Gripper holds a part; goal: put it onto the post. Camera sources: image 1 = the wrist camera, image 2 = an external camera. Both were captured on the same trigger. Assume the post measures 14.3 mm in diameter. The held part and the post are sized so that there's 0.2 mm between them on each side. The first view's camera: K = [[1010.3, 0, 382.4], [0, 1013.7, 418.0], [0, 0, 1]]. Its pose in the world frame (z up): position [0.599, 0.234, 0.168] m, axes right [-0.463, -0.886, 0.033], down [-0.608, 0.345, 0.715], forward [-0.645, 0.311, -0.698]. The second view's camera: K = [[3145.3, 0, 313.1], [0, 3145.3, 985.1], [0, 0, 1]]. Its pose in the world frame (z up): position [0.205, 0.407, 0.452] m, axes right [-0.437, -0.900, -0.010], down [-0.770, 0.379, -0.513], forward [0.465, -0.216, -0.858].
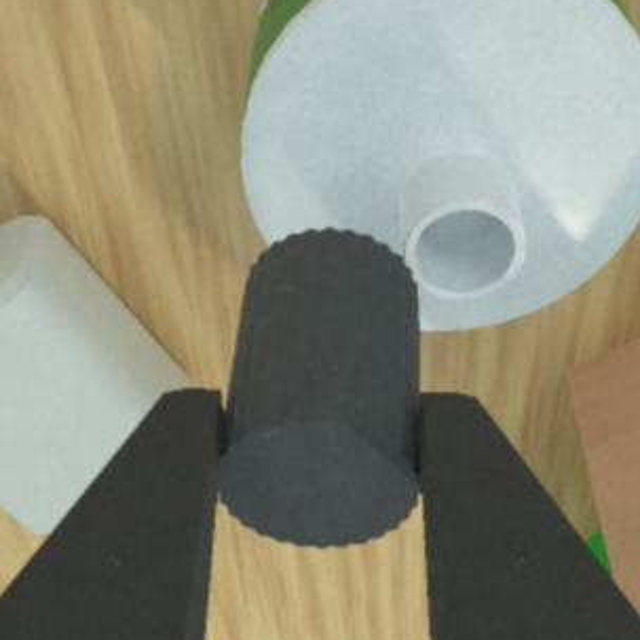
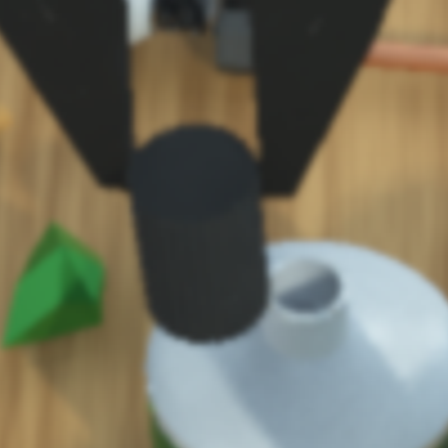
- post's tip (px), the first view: (464, 252)
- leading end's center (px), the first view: (332, 297)
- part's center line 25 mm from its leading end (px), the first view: (319, 463)
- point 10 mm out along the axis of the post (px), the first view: (472, 307)
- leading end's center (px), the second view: (208, 295)
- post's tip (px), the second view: (306, 286)
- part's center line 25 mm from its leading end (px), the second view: (193, 187)
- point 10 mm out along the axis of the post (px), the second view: (305, 242)
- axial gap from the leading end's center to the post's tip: 2 mm
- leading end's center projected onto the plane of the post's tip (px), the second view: (209, 305)
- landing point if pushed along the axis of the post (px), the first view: (332, 285)
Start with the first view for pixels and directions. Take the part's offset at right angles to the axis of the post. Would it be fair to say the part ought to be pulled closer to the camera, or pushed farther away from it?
pulled
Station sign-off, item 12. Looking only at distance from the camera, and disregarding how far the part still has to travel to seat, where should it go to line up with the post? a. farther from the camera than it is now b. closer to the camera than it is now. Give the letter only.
b
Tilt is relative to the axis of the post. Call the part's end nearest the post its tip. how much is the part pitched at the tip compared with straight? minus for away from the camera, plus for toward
+2°
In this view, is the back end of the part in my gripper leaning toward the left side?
Yes
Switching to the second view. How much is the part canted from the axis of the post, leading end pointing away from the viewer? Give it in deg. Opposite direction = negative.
2
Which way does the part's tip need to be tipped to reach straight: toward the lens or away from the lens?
Toward the lens, by 2°.
